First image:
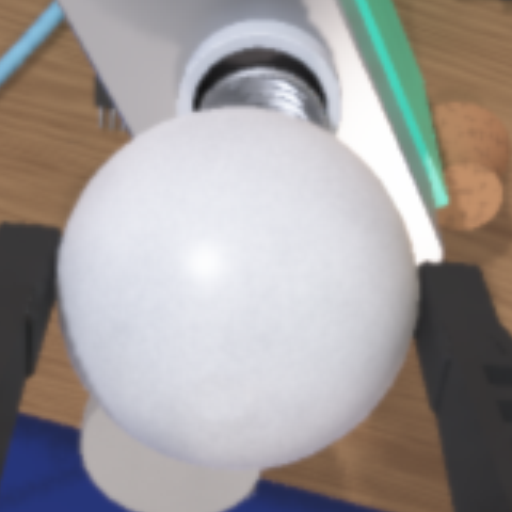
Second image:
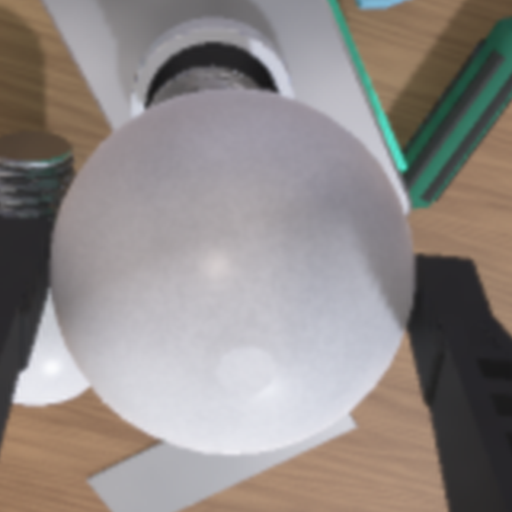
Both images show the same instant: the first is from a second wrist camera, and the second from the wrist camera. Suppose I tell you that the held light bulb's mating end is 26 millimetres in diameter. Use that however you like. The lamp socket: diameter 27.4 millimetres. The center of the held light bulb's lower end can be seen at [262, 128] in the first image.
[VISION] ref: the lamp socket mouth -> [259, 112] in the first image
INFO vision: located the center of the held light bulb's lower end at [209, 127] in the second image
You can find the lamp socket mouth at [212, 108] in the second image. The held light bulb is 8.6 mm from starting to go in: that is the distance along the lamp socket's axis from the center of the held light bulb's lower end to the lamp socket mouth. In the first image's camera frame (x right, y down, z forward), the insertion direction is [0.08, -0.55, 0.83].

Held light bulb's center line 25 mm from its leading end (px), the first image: [252, 187]
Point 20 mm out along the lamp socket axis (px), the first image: [255, 157]
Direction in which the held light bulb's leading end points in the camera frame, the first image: [0.12, -0.54, 0.83]
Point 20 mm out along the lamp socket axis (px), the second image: [215, 146]
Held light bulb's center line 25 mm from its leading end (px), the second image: [217, 180]
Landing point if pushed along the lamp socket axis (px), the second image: [208, 112]
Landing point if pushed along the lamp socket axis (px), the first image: [264, 109]
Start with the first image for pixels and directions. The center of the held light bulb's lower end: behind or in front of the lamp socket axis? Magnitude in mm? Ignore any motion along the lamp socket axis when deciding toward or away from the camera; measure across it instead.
0.7 mm in front
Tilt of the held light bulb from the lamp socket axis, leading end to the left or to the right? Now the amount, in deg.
2° right
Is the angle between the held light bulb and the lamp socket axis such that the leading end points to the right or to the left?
Right
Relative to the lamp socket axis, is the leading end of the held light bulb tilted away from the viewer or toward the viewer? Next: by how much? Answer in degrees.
1° away
